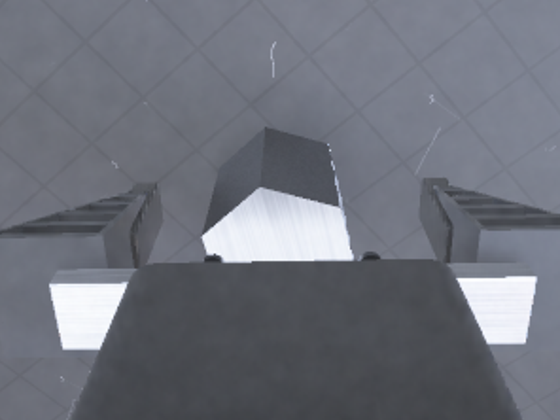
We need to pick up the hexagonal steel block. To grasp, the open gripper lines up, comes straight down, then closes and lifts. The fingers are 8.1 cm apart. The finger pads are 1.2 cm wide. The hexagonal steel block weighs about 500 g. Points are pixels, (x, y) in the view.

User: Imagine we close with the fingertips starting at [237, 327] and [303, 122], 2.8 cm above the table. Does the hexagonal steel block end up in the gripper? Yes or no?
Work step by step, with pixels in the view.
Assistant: Way in: clear.
The fingers overlap it by 1.5 cm from their tips.
Width at the pads: 4.1 cm
Once gripped, the pads press on it head-on.
Weight: about 500 g
Center of mass: [280, 215], 0.3 cm horizontally from the middle of where it's gripped
The pads can hold that.
Answer: Yes
